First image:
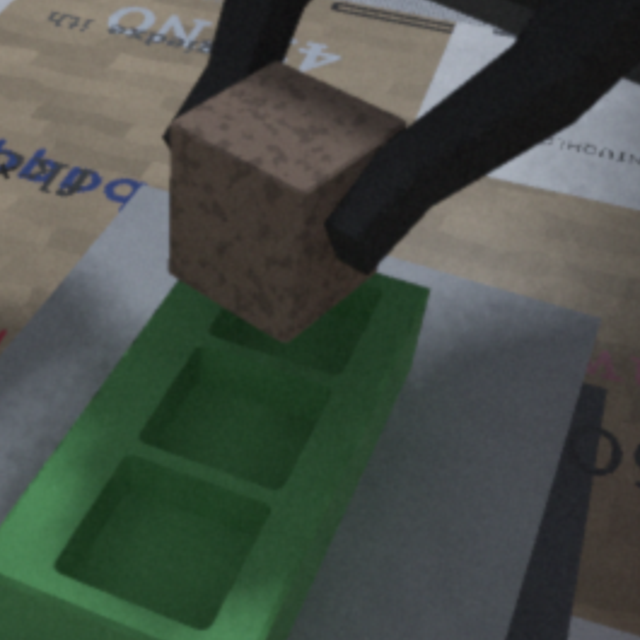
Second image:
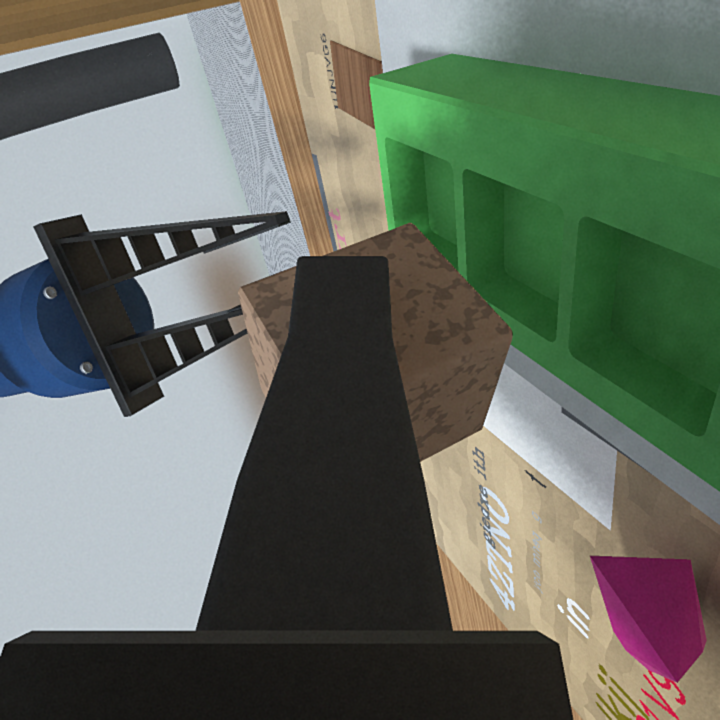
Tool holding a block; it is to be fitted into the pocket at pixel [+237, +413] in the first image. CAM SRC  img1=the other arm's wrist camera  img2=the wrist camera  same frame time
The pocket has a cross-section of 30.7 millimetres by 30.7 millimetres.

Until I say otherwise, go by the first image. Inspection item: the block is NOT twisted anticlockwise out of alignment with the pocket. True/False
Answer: True
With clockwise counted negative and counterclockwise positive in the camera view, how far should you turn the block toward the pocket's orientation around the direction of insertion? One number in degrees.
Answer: +18°
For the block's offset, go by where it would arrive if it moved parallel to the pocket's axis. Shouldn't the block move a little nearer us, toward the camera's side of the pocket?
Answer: Yes
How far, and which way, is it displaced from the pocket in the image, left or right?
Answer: 4.3 mm right
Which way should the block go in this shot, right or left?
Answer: It should go left.
